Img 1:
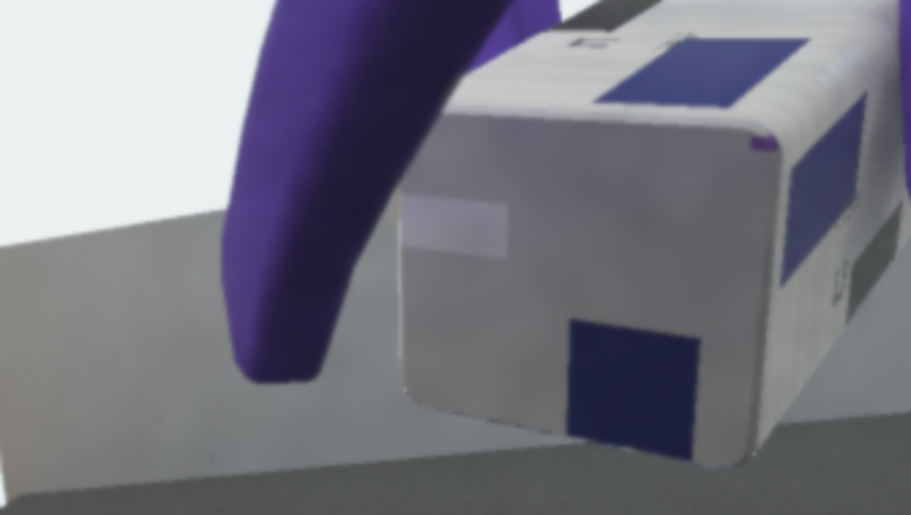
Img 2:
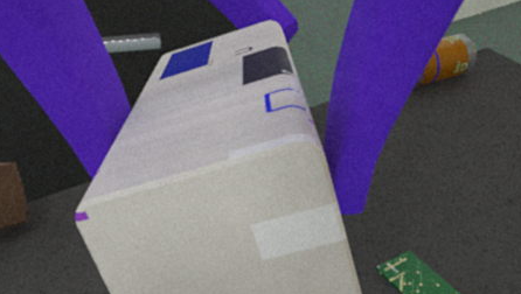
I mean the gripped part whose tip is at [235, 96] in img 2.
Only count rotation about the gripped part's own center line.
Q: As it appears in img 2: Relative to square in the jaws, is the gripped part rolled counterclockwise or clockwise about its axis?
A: Counterclockwise
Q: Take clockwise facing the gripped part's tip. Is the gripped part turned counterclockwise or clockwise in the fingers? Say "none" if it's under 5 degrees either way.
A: Clockwise
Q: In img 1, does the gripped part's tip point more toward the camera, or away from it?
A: Toward
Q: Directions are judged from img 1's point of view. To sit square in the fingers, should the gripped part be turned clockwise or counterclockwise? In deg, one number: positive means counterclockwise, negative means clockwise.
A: 14
